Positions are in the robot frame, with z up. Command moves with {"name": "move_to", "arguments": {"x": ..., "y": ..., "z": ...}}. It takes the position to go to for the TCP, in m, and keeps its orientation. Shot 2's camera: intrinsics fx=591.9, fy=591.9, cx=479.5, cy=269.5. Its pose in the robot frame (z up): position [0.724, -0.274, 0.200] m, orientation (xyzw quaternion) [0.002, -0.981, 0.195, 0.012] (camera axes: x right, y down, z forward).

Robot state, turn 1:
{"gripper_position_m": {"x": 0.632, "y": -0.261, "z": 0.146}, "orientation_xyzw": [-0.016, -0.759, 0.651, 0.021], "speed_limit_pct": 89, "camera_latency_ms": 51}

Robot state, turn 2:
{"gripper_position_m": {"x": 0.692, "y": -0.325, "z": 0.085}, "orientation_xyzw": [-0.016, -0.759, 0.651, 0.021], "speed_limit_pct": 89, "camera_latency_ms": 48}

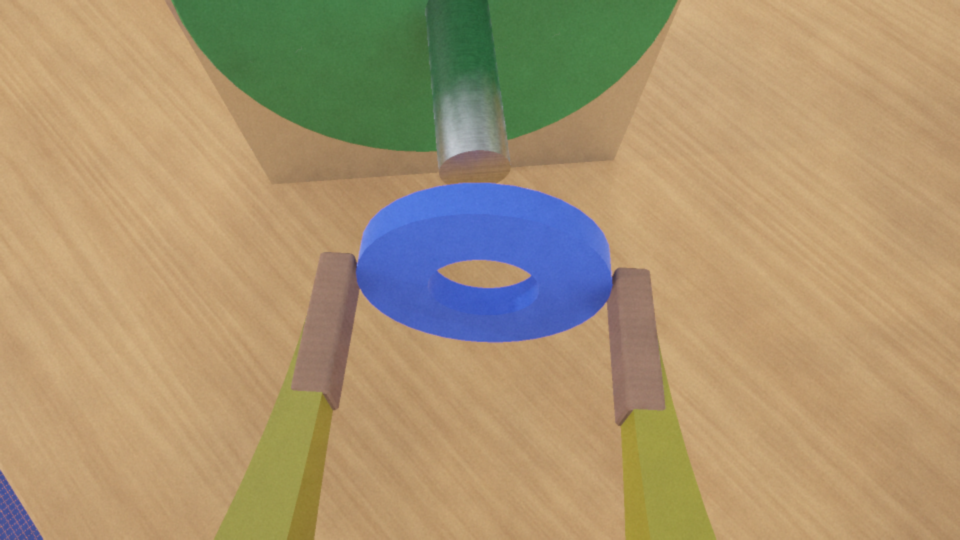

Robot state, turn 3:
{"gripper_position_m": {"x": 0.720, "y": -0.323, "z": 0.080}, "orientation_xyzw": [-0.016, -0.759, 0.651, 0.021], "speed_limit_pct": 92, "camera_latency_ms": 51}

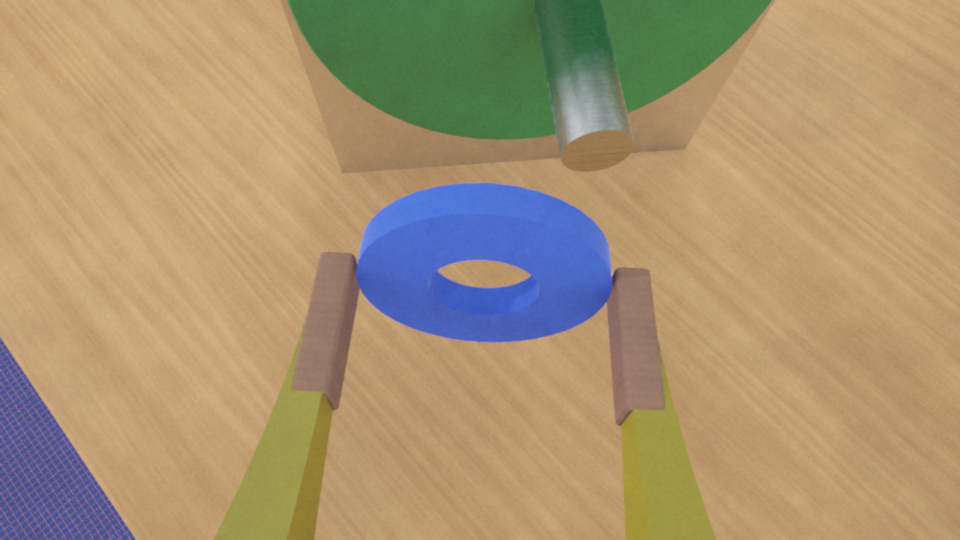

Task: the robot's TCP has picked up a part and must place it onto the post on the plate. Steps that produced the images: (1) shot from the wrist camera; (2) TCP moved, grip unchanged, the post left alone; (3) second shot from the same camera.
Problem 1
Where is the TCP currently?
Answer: {"x": 0.720, "y": -0.323, "z": 0.080}

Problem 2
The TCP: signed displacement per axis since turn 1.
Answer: {"x": 0.088, "y": -0.062, "z": -0.066}
